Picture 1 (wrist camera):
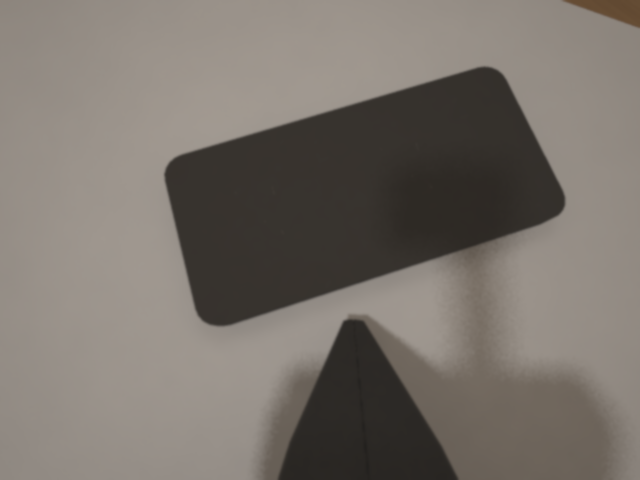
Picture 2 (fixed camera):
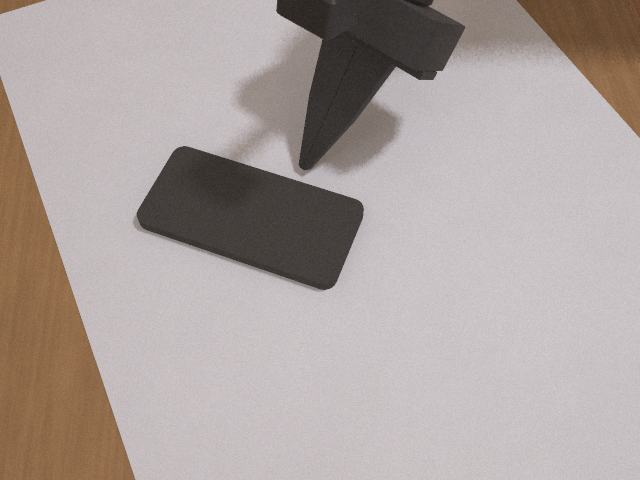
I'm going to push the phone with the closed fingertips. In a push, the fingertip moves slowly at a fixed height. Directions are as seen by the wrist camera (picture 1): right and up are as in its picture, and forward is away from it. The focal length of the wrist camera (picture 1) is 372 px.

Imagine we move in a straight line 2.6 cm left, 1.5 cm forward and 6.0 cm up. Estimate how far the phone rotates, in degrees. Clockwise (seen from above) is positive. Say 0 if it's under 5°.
35

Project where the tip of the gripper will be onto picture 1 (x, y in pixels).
(283, 168)
